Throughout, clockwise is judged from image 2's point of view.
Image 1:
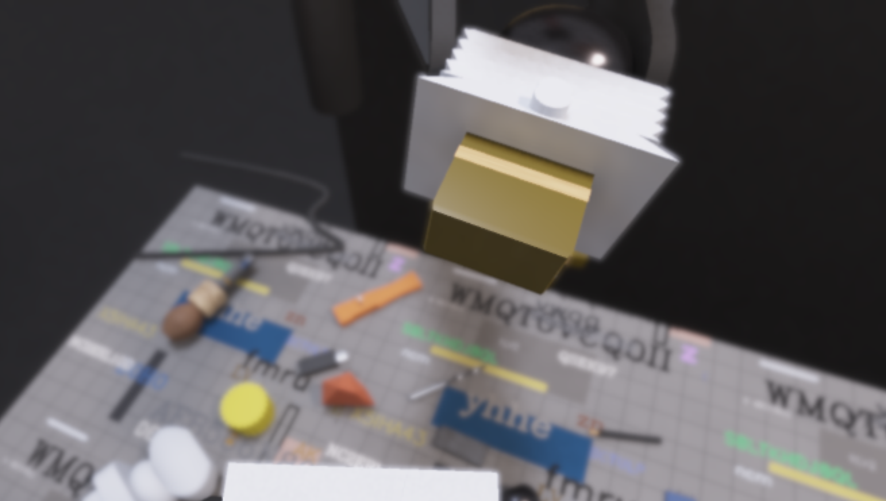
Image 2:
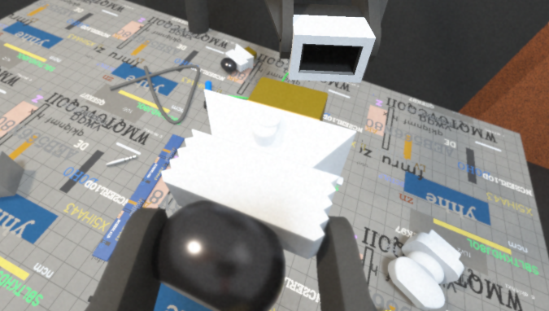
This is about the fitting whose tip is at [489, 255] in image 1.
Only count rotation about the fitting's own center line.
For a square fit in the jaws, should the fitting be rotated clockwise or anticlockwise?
Clockwise
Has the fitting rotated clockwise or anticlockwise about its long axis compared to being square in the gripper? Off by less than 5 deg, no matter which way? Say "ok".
ok
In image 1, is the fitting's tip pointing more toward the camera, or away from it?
Toward
